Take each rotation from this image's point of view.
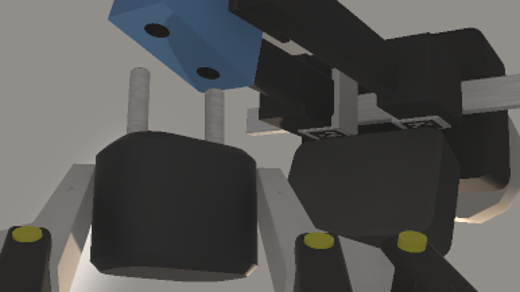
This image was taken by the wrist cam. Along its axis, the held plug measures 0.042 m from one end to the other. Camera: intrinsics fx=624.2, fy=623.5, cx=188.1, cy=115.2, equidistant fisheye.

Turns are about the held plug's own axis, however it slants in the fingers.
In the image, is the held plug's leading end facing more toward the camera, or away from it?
Away
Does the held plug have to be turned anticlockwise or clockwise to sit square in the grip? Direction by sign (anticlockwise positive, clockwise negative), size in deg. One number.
31.2
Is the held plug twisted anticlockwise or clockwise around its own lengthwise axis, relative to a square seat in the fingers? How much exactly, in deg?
31.2 degrees clockwise
